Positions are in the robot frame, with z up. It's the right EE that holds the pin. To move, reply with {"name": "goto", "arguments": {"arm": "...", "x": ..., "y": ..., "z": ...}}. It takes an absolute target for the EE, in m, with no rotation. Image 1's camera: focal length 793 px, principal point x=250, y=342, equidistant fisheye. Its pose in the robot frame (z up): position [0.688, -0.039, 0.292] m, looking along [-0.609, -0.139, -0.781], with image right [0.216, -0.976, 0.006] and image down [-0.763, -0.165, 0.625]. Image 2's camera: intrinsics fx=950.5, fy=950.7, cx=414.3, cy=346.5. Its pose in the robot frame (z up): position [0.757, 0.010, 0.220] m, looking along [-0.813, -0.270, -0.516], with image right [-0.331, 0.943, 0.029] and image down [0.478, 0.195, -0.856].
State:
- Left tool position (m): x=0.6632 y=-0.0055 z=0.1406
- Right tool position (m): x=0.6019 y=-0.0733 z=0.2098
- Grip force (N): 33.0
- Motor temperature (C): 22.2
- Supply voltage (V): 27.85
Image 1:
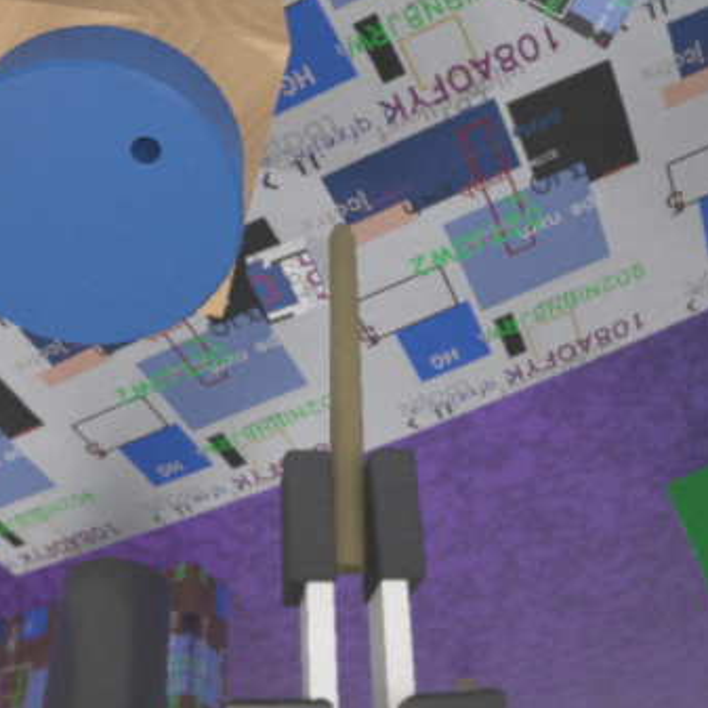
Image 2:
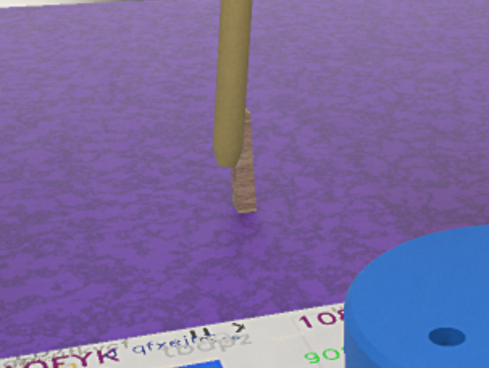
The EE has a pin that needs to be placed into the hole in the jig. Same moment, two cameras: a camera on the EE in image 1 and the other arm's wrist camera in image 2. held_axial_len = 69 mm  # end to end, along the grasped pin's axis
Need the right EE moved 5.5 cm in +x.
{"name": "goto", "arguments": {"arm": "right", "x": 0.6569, "y": -0.0733, "z": 0.2098}}
